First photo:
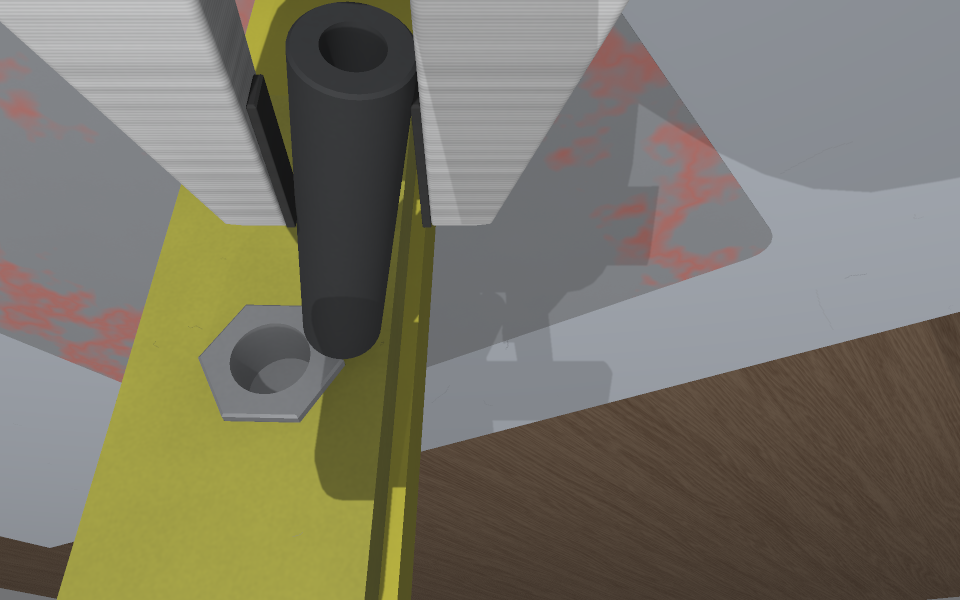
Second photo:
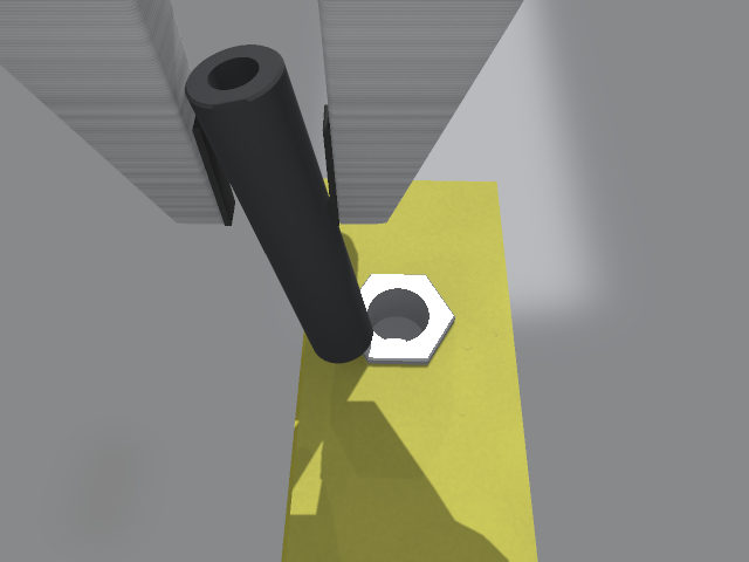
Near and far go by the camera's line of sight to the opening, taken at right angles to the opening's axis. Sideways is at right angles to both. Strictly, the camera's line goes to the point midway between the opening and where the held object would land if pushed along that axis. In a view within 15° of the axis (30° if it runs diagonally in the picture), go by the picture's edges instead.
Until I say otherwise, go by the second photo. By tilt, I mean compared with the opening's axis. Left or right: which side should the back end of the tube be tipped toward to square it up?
Right
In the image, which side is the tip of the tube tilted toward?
Right
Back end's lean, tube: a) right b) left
b
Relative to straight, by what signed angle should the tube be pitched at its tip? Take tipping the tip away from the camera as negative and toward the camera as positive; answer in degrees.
-5°
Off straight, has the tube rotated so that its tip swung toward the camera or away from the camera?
Toward the camera
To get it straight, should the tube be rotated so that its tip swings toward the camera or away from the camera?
Away from the camera
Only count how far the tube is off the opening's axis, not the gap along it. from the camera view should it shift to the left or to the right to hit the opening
to the right
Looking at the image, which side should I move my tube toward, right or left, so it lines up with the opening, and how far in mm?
Right, 10.6 mm
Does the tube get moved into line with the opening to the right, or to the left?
right
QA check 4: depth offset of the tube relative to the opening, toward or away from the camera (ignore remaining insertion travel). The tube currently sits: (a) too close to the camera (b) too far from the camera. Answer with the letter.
a
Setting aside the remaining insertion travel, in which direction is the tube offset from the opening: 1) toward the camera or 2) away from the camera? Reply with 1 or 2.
1
